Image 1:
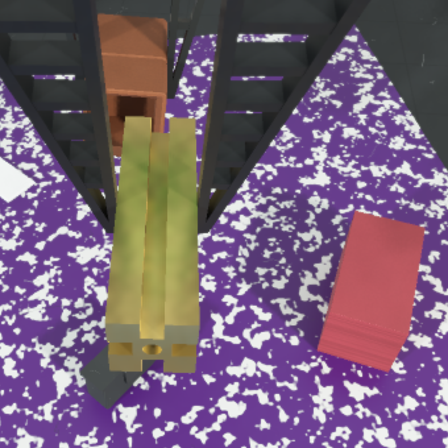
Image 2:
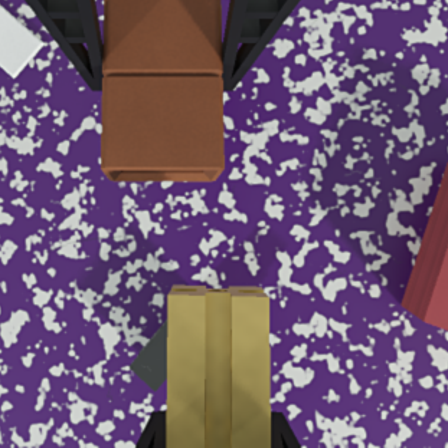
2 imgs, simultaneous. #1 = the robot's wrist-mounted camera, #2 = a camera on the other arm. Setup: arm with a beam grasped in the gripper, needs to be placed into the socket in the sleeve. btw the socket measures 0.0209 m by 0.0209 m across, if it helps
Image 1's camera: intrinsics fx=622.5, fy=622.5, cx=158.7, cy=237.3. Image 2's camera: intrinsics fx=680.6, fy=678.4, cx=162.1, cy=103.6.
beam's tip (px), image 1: [160, 144]
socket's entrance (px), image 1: [123, 125]
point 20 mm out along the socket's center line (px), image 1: [120, 163]
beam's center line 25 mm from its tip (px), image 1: [157, 204]
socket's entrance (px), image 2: [162, 175]
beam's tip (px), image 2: [217, 290]
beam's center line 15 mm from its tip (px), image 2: [217, 364]
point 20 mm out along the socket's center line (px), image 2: [162, 261]
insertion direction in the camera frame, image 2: [0.00, -0.98, 0.21]
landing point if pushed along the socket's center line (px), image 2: [215, 169]
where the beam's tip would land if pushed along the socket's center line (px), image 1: [160, 95]

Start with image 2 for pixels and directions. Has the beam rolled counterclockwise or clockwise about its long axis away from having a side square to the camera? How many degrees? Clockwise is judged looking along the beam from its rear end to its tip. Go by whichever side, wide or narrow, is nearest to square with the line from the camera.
0.7° clockwise

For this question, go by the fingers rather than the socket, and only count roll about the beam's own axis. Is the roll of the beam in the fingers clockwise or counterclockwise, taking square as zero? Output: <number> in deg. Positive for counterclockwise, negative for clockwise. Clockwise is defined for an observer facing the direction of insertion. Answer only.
0.0

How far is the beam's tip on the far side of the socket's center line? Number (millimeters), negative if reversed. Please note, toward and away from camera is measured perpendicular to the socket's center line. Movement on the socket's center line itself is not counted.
-12.4

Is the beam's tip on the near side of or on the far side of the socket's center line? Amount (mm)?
12.4 mm to the near side

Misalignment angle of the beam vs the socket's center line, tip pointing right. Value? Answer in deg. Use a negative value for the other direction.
0.8

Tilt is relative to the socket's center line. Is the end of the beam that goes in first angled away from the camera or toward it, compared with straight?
toward

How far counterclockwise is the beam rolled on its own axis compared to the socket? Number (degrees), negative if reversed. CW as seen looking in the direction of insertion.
3.9

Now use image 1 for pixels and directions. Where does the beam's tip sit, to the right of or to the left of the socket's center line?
right

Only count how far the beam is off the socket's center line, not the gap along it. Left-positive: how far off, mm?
-11.9 mm
